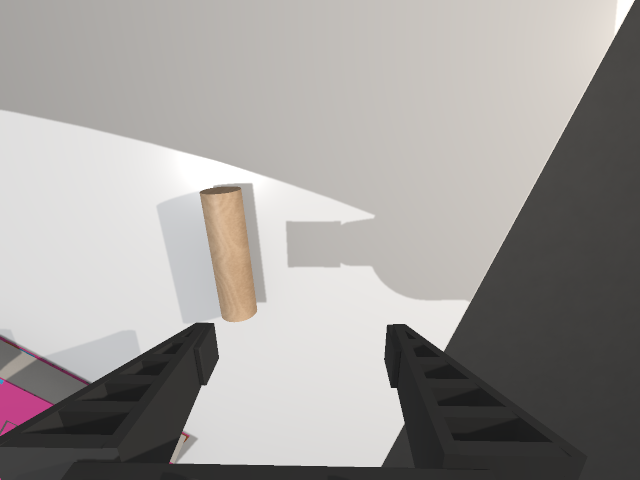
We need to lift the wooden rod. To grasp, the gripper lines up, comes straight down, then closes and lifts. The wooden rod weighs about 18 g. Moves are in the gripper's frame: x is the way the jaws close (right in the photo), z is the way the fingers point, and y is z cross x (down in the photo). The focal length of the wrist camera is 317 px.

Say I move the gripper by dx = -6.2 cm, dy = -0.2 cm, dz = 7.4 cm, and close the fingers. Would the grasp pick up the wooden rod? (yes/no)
yes
